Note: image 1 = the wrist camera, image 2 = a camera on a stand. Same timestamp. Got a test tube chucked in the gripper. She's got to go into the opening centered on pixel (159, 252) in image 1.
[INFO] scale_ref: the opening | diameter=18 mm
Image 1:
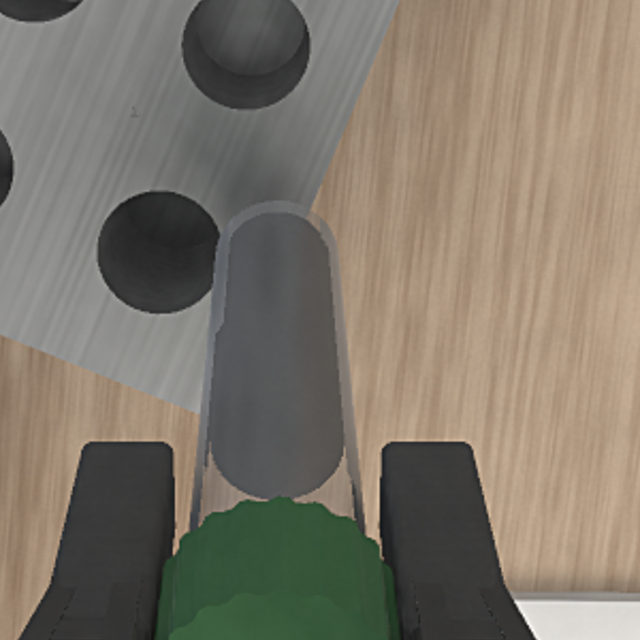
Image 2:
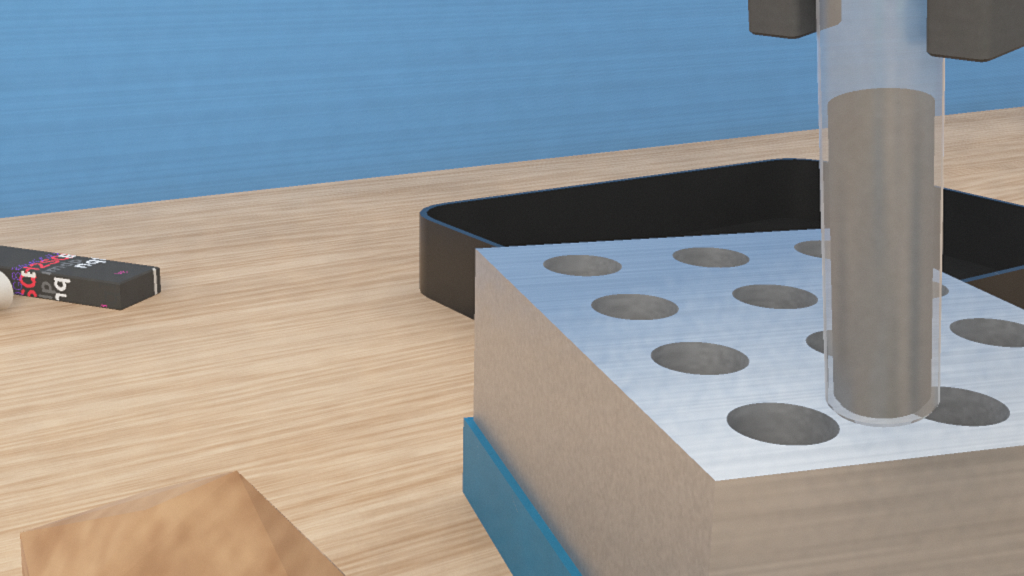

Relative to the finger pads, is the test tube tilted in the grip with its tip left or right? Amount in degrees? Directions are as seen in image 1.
0°
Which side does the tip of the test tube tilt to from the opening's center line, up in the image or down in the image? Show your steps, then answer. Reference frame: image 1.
Tip at (277, 254)
50 mm back along its center line: (277, 458)
If it were straight, that would be at (277, 379)
The difference has a component of 81.7 px down in the image
At about 9.43 px/mm, that's 81.7 / 9.43 = 8.7 mm
Its back end leans asin(8.7 / 50) = 10° that way, so its tip points up in the image
Final answer: up
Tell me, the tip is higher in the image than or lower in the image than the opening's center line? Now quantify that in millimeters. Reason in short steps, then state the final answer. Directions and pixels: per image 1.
Tip at (277, 254), opening at (159, 252)
Gap along the axis ≈ 8.5 mm
Pushed straight in, it lands at (277, 239)
Its miss has a component of 13.0 px up in the image
Scale that way ≈ 6.87 px/mm
Offset = 13.0 / 6.87 = 1.9 mm
Final answer: 1.9 mm higher
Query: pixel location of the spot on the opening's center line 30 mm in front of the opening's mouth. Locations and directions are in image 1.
(139, 315)
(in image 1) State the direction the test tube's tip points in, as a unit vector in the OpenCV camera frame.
[0.00, -0.29, 0.96]
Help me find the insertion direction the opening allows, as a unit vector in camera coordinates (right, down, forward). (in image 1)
[0.00, -0.12, 0.99]
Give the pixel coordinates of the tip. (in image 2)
(882, 402)
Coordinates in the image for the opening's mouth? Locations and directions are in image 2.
(782, 423)
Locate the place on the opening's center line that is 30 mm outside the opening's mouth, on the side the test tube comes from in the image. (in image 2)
(798, 243)
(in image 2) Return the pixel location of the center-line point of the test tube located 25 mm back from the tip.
(881, 249)
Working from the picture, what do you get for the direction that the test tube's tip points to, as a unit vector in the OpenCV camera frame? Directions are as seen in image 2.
[0.11, 0.91, 0.39]
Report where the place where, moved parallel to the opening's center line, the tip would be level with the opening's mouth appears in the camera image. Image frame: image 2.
(876, 454)
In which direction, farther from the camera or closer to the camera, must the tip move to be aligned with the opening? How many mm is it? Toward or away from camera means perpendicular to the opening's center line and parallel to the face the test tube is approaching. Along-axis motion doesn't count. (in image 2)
8.2 mm farther
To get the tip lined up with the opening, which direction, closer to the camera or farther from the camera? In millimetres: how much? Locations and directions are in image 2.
8.2 mm farther
